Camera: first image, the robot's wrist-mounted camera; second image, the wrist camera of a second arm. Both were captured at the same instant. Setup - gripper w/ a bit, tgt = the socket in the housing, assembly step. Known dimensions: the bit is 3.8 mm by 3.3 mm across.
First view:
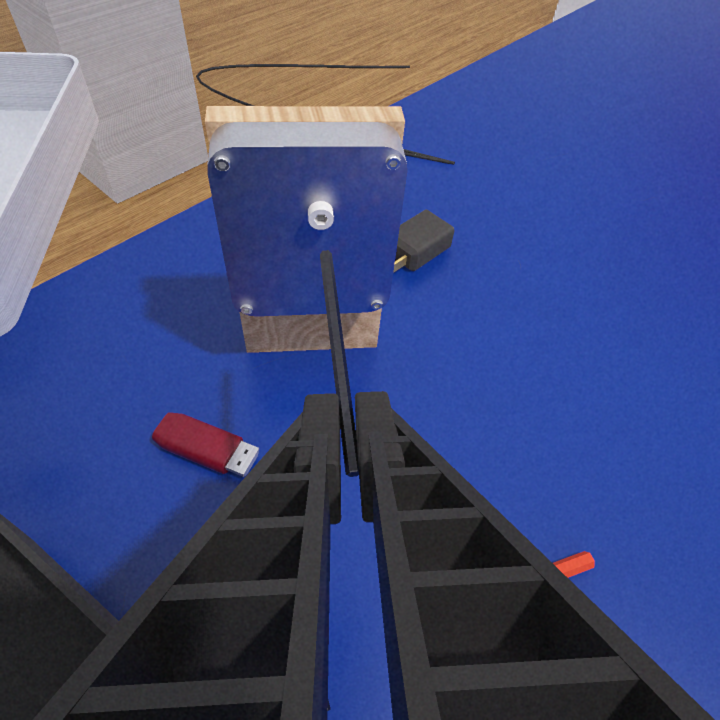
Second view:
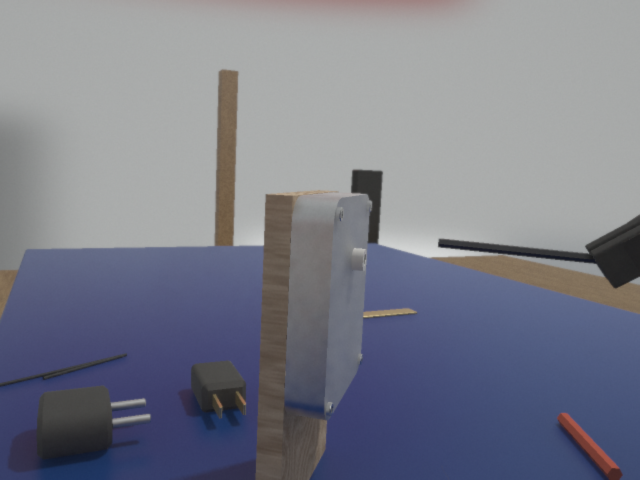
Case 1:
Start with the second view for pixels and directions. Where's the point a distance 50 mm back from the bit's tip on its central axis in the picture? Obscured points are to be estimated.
(576, 257)
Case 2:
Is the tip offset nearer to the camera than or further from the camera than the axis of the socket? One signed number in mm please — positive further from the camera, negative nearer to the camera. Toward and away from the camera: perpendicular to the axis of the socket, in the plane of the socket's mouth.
-1.4
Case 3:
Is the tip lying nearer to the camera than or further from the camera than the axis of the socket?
Nearer
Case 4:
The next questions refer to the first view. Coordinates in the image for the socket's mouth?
(321, 219)
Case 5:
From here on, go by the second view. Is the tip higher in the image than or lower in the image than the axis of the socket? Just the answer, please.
Higher
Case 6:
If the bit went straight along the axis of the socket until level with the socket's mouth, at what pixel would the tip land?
(366, 237)
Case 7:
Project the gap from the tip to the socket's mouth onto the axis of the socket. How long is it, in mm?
28.4 mm
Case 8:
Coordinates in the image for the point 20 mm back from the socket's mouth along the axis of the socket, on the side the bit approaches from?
(414, 264)
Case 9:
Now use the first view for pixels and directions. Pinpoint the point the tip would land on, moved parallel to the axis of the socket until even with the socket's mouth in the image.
(320, 197)
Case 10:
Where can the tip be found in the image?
(325, 253)
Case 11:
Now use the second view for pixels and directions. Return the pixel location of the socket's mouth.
(364, 260)
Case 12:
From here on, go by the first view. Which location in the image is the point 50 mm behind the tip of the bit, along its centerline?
(342, 386)
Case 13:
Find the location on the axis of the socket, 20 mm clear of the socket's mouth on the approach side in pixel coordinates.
(324, 257)
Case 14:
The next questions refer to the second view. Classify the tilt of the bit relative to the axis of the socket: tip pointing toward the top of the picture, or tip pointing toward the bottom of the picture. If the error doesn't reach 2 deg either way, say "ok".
ok
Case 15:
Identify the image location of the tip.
(438, 242)
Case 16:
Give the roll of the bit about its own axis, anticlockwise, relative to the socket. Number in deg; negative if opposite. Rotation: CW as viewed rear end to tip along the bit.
3
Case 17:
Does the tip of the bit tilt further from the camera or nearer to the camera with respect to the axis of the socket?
Nearer
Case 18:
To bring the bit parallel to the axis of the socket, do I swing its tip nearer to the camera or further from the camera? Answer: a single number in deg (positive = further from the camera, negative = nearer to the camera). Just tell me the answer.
2
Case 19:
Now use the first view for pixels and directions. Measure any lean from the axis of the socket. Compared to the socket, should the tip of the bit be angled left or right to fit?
Right.
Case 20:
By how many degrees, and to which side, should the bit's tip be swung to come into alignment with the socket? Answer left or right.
2 degrees, right
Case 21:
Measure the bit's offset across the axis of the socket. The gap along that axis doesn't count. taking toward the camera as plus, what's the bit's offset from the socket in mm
+9.4 mm
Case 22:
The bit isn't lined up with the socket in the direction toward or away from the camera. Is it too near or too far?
Too near
